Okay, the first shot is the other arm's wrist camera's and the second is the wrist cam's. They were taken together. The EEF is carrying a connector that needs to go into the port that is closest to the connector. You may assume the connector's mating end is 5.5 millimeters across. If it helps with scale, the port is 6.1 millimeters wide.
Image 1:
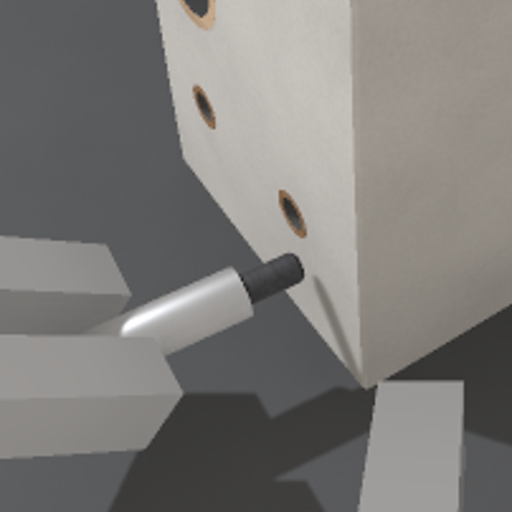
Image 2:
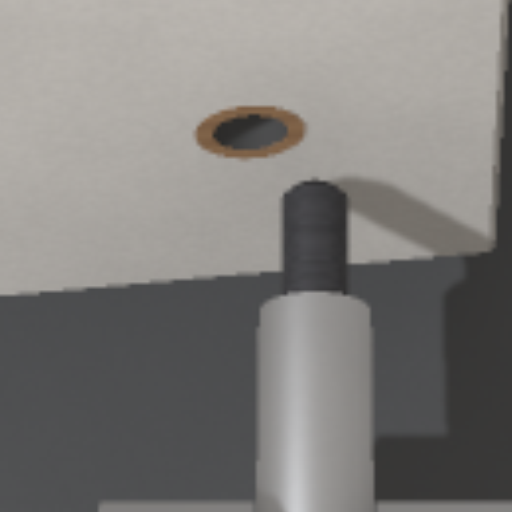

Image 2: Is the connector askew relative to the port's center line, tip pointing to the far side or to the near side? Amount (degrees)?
0 degrees

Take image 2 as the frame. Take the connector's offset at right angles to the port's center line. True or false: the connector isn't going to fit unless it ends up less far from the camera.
True

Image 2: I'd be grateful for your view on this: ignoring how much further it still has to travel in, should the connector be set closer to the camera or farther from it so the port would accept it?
closer

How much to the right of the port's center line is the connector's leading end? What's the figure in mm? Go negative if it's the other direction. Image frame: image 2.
4.9

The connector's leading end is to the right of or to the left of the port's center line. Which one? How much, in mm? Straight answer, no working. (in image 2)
right, 4.9 mm

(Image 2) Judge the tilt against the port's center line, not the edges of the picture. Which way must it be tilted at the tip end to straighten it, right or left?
left

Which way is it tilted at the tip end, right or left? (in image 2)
right
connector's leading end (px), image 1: (299, 265)
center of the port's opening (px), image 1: (292, 214)
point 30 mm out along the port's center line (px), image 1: (132, 294)
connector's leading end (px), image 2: (315, 190)
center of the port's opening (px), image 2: (250, 132)
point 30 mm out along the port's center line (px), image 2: (273, 495)
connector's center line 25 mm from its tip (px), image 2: (315, 482)
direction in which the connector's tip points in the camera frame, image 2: [0.00, -0.88, 0.47]
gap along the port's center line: 2.0 mm
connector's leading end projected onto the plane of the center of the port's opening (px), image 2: (313, 168)
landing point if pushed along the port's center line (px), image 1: (309, 260)
